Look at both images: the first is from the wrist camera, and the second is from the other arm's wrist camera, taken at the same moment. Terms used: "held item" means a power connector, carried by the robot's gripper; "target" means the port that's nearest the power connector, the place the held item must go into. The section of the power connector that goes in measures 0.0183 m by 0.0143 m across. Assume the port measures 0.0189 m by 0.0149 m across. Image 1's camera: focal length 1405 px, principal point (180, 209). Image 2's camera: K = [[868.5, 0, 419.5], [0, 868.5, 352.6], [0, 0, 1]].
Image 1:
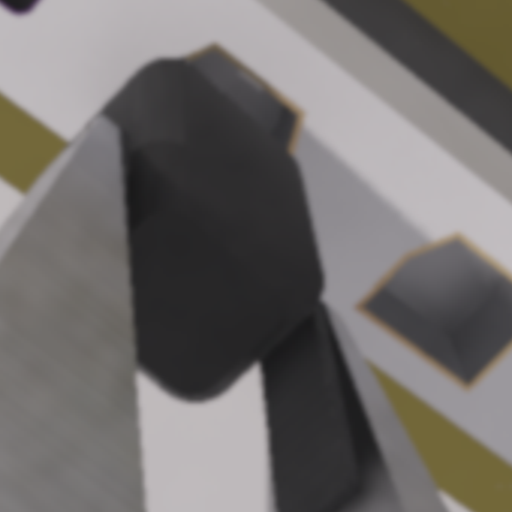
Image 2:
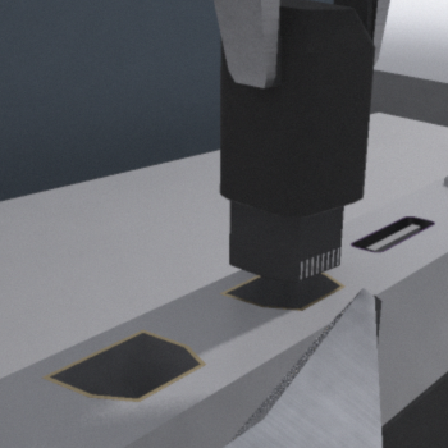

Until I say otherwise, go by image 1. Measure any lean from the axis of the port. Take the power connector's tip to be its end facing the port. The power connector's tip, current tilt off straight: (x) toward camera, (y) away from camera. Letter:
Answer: y
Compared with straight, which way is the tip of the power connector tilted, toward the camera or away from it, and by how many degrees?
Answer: Away from the camera, 2°
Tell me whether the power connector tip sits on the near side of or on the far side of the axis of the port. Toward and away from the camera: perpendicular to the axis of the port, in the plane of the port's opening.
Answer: Near side
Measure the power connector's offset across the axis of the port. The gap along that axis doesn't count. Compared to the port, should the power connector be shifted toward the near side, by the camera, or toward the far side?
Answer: Toward the far side, 0.7 mm.
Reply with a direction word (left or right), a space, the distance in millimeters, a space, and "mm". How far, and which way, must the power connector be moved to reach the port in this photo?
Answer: right 4.4 mm
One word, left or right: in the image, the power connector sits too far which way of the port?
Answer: left
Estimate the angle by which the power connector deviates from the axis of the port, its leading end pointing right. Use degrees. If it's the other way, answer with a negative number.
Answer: 1
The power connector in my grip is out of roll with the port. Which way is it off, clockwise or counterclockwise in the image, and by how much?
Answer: Clockwise, by 4°.
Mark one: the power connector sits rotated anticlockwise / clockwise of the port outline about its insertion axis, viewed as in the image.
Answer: clockwise
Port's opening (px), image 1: (217, 127)
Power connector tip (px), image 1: (181, 133)
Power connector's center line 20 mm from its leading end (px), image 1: (180, 194)
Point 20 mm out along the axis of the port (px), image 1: (223, 193)
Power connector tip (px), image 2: (290, 264)
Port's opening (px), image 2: (289, 287)
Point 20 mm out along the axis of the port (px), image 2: (289, 184)
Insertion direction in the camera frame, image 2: [-0.07, 0.89, 0.46]
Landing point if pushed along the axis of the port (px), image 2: (290, 278)
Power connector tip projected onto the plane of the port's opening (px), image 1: (181, 124)
